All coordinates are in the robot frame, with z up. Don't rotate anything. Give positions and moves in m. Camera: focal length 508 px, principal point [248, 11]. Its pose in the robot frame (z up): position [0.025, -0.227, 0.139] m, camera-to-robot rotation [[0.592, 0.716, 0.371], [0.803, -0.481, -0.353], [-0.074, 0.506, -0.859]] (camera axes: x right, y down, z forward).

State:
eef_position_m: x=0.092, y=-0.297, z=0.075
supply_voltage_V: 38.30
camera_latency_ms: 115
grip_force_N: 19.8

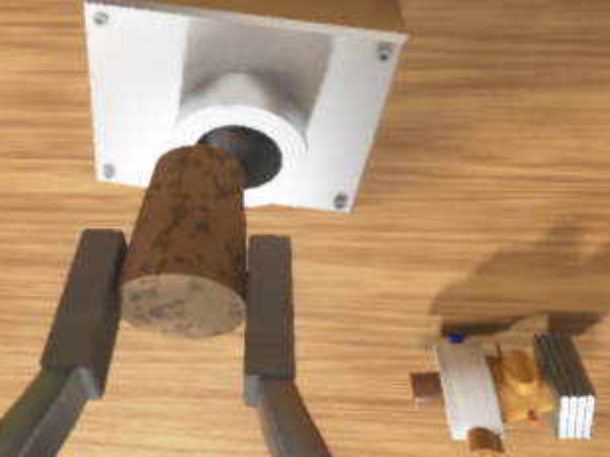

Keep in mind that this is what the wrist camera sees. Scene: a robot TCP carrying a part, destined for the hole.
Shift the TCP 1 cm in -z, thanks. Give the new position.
x=0.092, y=-0.297, z=0.065
